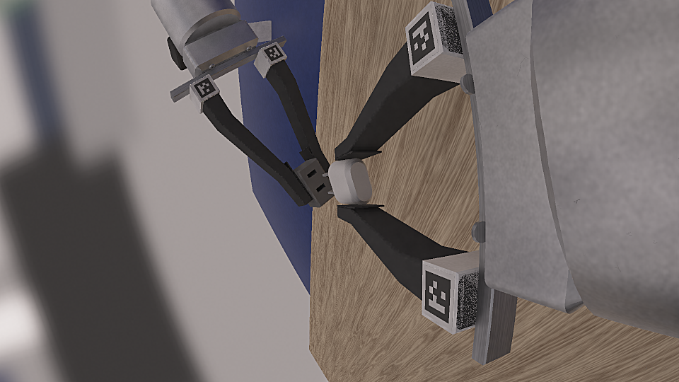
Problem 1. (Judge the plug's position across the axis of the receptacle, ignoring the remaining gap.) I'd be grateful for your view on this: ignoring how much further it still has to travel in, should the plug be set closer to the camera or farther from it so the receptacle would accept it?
closer
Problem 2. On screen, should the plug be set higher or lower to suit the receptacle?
higher
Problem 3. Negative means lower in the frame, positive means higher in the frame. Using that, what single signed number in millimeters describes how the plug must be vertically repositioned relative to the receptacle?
+2.2 mm
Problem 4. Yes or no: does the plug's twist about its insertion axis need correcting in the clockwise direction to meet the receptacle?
No
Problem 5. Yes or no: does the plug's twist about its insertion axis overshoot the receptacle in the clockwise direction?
Yes
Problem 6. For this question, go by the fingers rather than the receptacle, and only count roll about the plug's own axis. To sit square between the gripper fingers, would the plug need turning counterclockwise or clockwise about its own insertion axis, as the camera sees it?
Clockwise
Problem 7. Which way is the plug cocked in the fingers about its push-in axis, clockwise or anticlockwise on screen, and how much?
anticlockwise, 18°
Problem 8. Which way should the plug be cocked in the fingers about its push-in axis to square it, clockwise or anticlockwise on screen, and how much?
clockwise, 18°
